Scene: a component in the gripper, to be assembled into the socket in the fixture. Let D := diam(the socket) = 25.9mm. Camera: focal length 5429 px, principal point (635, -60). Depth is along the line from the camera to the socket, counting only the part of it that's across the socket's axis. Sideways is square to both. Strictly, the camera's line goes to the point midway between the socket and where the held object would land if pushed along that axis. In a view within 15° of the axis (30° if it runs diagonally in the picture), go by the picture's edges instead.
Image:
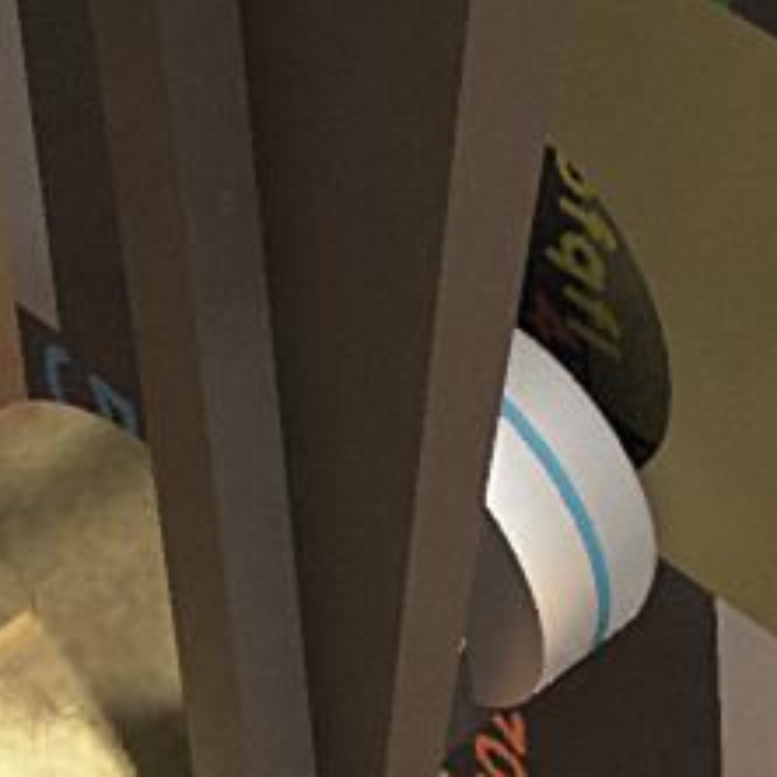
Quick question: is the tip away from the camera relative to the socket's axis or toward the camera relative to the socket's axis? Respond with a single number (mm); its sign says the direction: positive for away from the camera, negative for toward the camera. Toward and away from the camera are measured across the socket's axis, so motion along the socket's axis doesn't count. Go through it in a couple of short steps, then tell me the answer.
Tip at (528, 457), socket at (519, 284)
Gap along the axis ≈ 0.8 mm
Pushed straight in, it lands at (538, 450)
Its miss has a component of 72.3 px away from the camera
Scale that way ≈ 8.29 px/mm
Offset = 72.3 / 8.29 = 8.7 mm
Answer: 8.7

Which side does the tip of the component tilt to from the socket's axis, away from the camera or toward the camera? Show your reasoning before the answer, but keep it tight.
If it were straight, the component would be seen about 61° from end-on
It's seen about 63° from end-on
Its back end leans 63 - 61 = 2° away from the camera, so its tip points toward the camera
Answer: Toward

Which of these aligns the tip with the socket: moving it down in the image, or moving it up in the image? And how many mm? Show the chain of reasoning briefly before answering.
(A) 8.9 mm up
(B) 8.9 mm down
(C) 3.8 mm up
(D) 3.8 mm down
Tip at (528, 457), socket at (519, 284)
Gap along the axis ≈ 0.8 mm
Pushed straight in, it lands at (538, 450)
Its miss has a component of 151.5 px down in the image
Scale that way ≈ 16.98 px/mm
Offset = 151.5 / 16.98 = 8.9 mm
Answer: A

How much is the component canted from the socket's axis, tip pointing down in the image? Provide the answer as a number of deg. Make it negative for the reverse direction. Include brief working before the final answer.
Tip at (528, 457)
30 mm back along its center line: (148, 738)
If it were straight, that would be at (136, 710)
The difference has a component of 30.2 px down in the image
At about 17.7 px/mm, that's 30.2 / 17.7 = 1.7 mm
Its back end leans asin(1.7 / 30) = 3° that way, so its tip points up in the image
Answer: -3
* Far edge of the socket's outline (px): (431, 342)
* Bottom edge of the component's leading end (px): (632, 605)
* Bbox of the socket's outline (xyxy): [373, 86, 670, 478]
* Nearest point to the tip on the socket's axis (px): (508, 290)
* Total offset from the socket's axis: 12.5 mm
